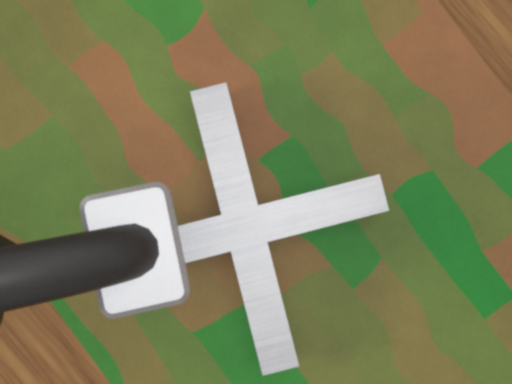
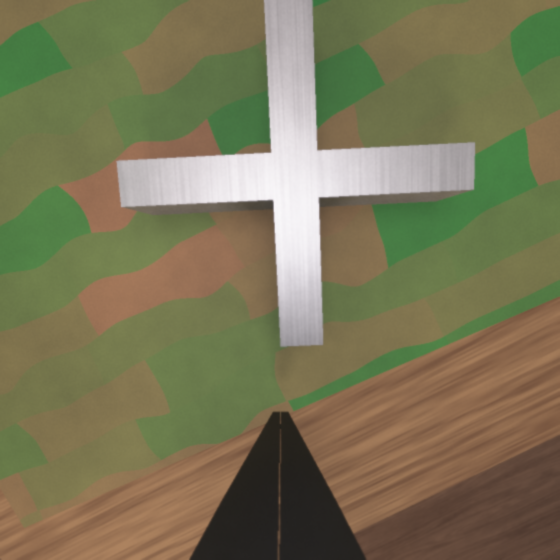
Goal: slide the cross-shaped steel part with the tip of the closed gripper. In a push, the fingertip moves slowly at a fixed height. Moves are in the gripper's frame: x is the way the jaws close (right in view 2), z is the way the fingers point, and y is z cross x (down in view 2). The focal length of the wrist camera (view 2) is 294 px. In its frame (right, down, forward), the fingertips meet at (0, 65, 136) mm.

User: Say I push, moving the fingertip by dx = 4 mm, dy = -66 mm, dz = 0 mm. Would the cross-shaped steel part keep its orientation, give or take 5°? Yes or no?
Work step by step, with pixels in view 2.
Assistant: The push goes from (280, 419) to (290, 276).
In view 2, it goes mostly up.
The center of mass is at (293, 183).
The push's line passes through the center of mass.
Pushing up, through the center of mass, slides it with almost no turn.
Answer: Yes

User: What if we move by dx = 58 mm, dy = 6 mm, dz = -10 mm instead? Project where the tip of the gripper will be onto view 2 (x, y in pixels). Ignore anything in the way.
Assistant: (414, 449)

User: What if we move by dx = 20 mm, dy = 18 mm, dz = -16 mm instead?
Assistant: (328, 484)

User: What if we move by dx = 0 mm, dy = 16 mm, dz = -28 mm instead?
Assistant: (279, 503)

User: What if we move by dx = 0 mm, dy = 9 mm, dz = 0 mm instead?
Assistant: (280, 439)
